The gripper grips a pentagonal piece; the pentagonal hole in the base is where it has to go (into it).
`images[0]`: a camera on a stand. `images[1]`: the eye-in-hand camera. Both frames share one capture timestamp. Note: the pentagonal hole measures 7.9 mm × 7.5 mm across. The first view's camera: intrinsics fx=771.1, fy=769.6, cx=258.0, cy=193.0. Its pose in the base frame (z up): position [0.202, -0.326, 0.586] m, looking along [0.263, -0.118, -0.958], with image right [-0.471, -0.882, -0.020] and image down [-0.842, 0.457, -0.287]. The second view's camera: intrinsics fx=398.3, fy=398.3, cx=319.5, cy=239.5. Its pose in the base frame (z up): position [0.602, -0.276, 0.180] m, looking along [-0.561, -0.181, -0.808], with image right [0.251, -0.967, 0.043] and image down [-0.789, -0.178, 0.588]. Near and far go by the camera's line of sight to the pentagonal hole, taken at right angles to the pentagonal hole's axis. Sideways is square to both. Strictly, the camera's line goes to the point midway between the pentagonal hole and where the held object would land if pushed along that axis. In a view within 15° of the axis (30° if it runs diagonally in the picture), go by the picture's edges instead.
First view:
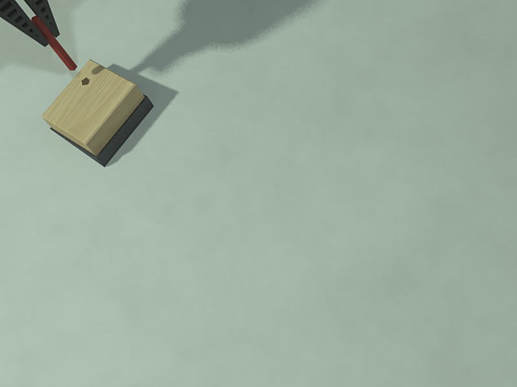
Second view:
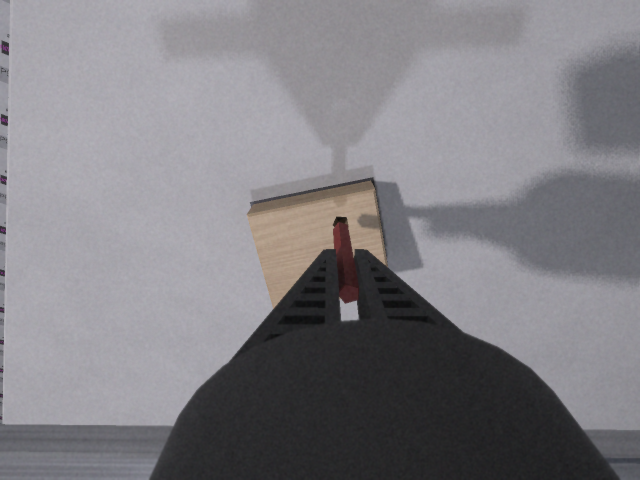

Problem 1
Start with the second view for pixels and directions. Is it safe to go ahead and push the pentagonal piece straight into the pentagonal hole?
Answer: No. Turn the pentagonal piece 11° counterclockwise, as seen from its tail end. Move the pentagonal piece 3.0 mm to the far side. Then push it straight in.
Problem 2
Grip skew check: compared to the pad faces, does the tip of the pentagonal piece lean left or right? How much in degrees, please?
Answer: 0°
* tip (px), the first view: (73, 67)
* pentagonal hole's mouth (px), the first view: (85, 81)
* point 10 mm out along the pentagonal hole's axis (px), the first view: (80, 74)
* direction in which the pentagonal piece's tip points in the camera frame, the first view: [0.25, 0.44, 0.86]
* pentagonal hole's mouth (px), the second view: (340, 223)
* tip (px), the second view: (341, 229)
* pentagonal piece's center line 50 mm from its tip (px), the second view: (347, 278)
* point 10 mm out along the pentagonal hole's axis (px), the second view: (341, 230)
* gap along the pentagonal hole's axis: 17.1 mm
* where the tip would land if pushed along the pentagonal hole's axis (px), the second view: (339, 217)
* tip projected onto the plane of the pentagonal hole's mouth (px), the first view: (83, 79)
